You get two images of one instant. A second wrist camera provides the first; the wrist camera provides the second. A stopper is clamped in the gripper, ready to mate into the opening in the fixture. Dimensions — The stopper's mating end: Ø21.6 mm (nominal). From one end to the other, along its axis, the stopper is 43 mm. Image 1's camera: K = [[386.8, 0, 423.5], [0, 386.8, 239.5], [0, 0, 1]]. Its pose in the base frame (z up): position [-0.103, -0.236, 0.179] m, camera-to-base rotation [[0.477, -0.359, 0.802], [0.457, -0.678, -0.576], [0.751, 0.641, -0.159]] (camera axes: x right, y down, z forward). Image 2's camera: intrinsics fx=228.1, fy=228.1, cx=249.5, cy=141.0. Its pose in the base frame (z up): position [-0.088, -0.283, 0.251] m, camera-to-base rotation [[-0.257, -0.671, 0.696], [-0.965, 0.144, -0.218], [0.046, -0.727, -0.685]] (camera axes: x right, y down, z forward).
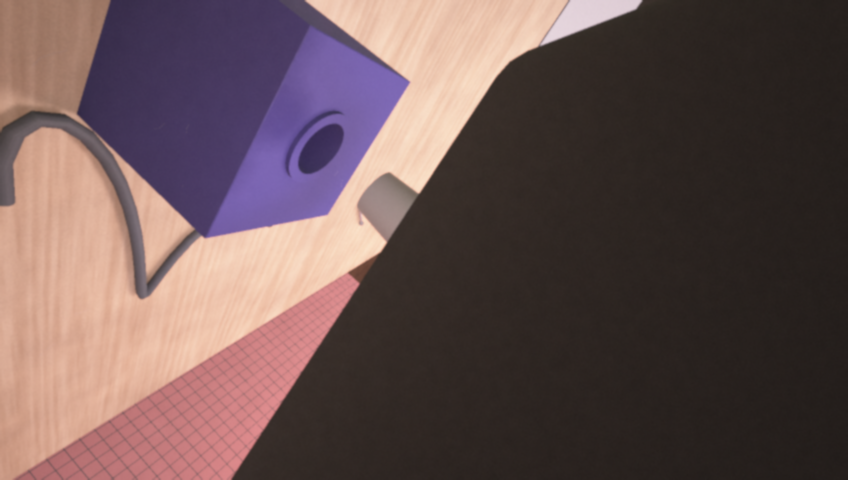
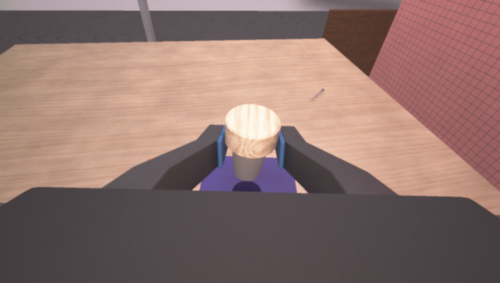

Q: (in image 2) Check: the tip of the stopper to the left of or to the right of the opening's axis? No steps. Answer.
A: left
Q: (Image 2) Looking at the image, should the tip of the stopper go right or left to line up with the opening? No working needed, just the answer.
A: right
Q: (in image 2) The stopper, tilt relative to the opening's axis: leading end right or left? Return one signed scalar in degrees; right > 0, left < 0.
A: -3
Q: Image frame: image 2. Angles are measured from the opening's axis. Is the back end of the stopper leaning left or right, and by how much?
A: Right, 3°
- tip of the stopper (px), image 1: [374, 191]
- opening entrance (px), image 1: [321, 149]
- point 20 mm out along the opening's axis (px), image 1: [361, 183]
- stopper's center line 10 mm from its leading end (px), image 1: [395, 210]
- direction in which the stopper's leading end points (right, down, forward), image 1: [-0.73, -0.68, 0.13]
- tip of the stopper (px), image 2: [246, 170]
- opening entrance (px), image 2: [246, 192]
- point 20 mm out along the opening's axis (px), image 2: [247, 175]
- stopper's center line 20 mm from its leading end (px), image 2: [249, 149]
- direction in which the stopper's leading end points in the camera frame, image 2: [-0.10, 0.73, 0.67]
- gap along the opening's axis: 25.9 mm
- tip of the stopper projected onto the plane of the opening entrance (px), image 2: [245, 192]
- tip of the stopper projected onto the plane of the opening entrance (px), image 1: [323, 147]
